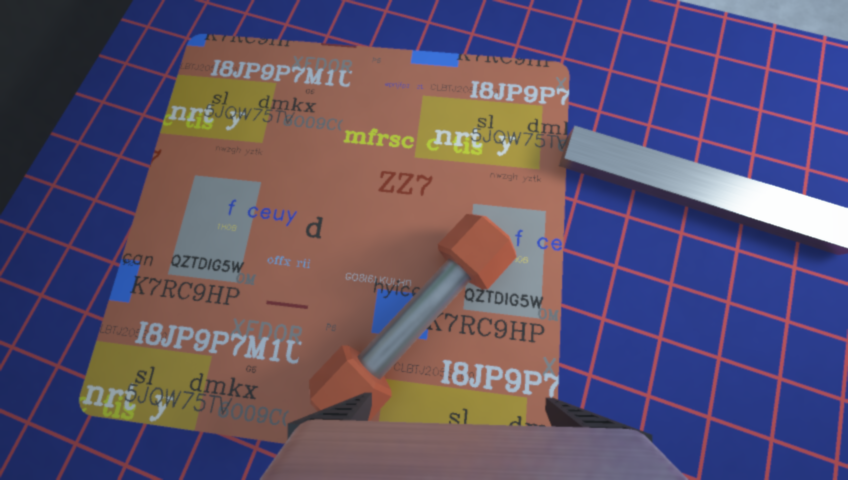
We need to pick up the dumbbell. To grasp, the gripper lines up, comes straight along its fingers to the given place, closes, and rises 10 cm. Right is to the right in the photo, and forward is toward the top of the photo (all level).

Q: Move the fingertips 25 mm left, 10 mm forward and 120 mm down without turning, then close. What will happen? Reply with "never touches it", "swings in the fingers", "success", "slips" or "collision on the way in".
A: collision on the way in

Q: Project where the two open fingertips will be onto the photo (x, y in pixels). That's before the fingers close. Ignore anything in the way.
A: (366, 355) and (467, 357)

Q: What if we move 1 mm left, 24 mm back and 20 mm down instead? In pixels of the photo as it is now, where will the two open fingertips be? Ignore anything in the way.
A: (376, 443) and (536, 448)

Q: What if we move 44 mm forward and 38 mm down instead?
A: (385, 305) and (520, 308)

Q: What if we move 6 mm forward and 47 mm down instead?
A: (386, 373) and (521, 376)
